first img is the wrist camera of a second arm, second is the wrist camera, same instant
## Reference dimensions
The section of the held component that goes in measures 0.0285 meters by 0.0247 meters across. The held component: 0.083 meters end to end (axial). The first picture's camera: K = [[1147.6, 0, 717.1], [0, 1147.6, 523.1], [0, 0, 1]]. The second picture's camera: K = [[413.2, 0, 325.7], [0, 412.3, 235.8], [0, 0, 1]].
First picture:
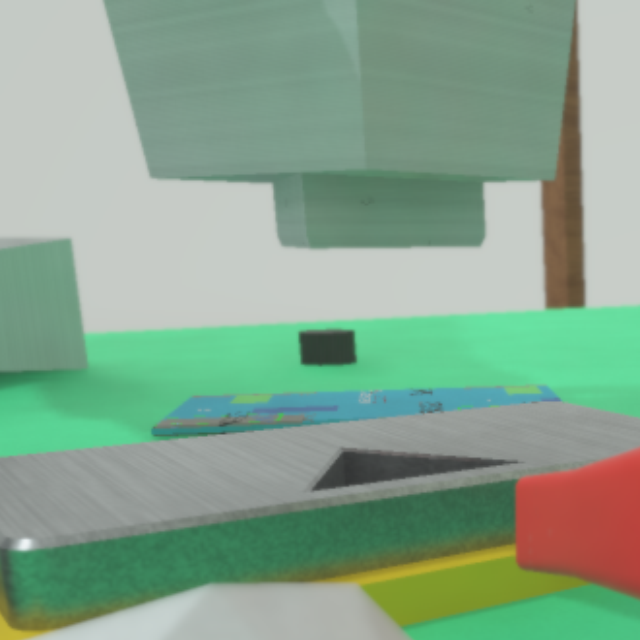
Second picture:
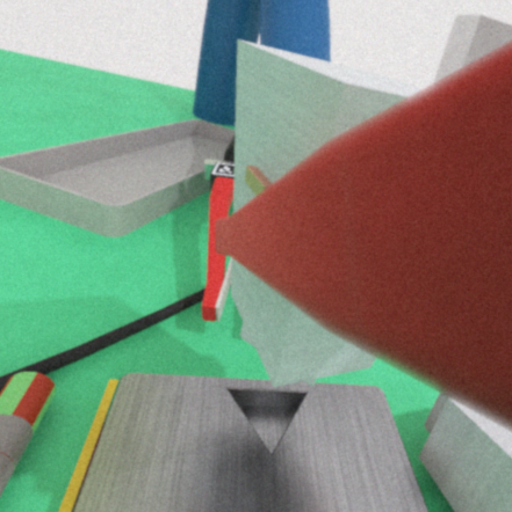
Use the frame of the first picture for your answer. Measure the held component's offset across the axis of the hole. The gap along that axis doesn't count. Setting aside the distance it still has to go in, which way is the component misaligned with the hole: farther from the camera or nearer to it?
Farther

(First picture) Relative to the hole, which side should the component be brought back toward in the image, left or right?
Right

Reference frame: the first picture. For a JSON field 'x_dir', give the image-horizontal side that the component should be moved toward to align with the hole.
right
